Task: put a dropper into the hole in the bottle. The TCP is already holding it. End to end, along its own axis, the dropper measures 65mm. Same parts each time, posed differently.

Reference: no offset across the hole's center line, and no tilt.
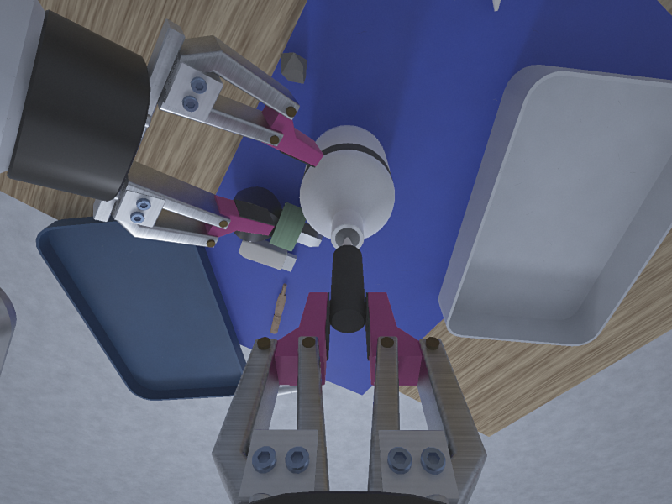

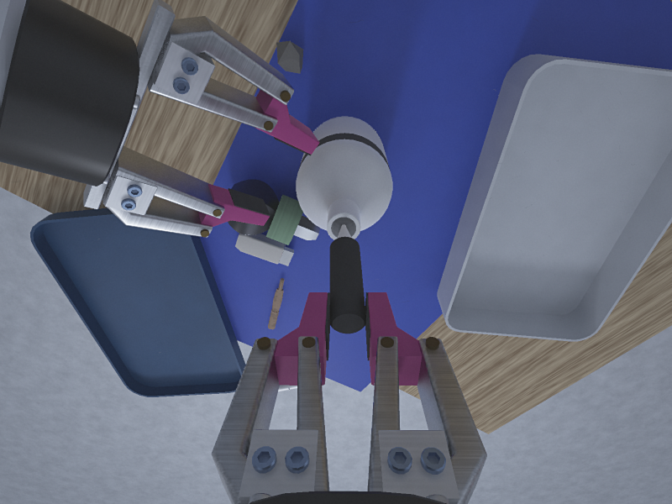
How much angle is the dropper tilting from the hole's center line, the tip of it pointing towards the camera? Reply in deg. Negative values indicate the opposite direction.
9

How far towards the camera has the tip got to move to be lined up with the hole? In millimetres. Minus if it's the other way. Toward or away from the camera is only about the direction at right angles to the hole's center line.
-2
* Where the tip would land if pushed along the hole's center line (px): [343, 225]
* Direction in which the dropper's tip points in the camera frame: [-0.02, -0.67, 0.74]

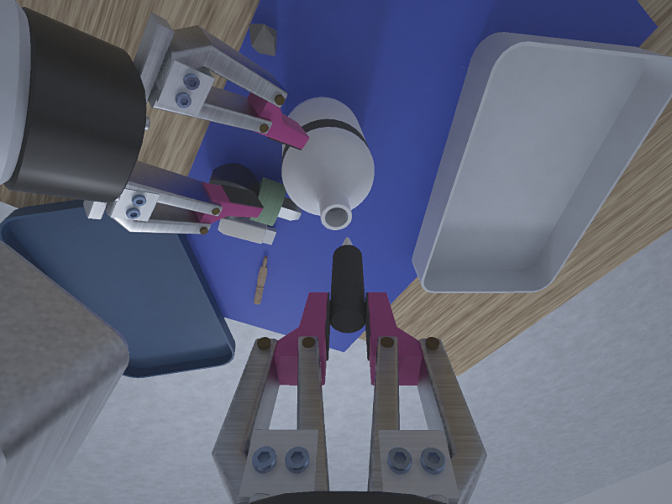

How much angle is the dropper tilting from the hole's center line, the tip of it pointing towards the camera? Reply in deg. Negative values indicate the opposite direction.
-8

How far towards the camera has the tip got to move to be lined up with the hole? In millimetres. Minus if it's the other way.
3
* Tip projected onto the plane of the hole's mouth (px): [343, 220]
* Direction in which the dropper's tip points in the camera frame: [0.01, -0.55, 0.84]

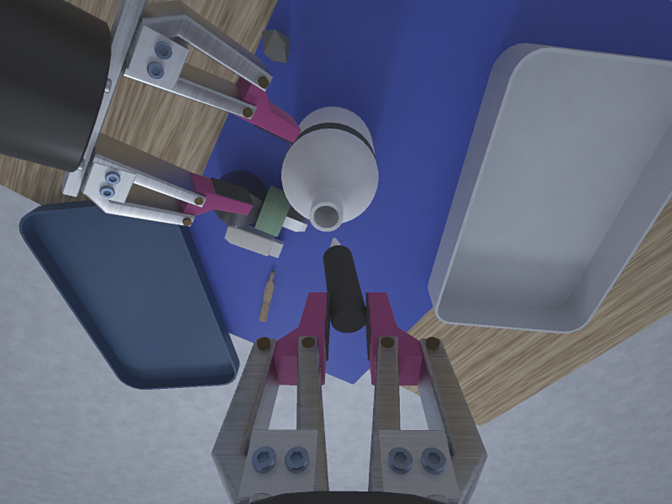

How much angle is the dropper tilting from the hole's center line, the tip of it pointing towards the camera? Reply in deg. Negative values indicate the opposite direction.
-1

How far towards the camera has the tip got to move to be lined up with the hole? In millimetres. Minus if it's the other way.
11
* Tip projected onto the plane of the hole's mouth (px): [334, 236]
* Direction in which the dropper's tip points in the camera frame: [-0.11, -0.54, 0.83]
